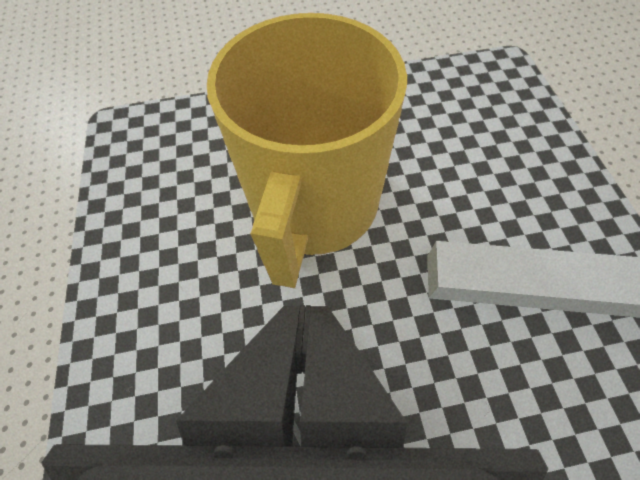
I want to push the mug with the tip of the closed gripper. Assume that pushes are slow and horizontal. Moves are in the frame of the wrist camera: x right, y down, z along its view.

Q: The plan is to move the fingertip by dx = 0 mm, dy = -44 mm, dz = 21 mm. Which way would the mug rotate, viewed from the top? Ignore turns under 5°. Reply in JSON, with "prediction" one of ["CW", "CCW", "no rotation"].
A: {"prediction": "no rotation"}
